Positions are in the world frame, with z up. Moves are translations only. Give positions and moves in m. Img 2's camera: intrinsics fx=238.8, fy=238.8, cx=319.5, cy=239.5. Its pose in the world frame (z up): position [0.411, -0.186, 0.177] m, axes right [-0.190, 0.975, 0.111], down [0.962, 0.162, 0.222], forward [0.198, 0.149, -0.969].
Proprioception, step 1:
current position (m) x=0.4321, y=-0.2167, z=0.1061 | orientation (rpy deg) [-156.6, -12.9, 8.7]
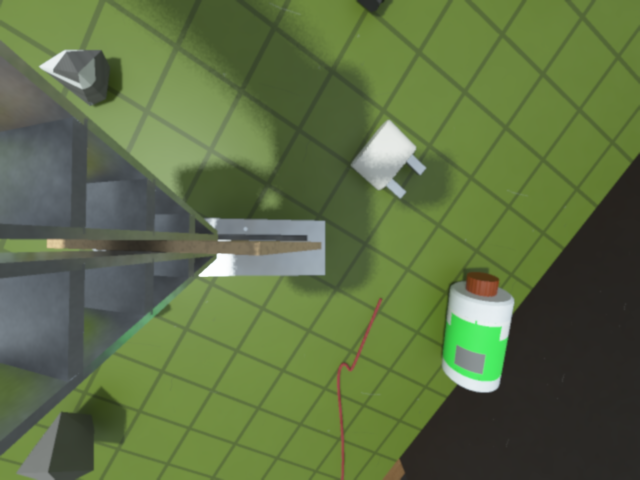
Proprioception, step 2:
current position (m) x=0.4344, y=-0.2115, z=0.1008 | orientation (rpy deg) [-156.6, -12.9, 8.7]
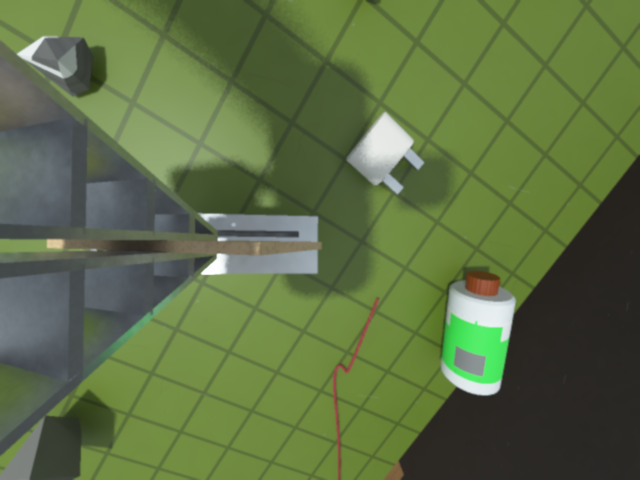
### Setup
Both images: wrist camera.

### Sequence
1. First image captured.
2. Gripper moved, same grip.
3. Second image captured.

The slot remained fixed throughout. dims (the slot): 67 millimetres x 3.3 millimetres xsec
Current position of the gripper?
x=0.4344, y=-0.2115, z=0.1008

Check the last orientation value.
[-156.6, -12.9, 8.7]
